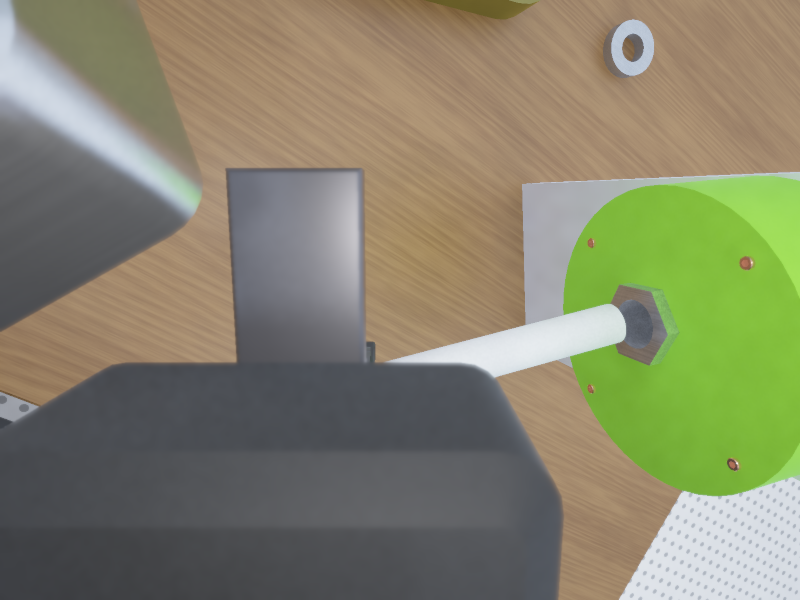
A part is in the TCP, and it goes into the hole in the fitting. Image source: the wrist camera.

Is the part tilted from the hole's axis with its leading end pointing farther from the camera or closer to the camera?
Closer
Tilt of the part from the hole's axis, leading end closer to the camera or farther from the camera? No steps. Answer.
Closer
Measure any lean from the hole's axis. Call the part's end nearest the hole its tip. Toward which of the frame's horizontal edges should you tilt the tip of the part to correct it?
Toward the bottom edge
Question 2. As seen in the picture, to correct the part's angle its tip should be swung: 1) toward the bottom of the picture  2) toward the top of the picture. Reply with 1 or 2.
1
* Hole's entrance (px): [633, 324]
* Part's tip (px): [612, 323]
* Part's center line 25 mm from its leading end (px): [548, 340]
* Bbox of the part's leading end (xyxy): [600, 303, 626, 342]
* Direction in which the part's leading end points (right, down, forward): [0.95, -0.22, 0.20]
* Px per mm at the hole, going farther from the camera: 2.0
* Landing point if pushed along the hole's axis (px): [634, 319]
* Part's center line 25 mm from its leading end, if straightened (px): [550, 334]
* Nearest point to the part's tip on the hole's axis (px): [612, 328]
